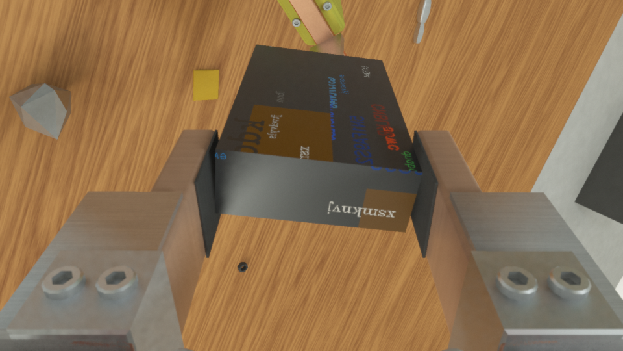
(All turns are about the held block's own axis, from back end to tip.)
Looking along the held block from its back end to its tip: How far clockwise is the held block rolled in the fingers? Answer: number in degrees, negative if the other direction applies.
+7
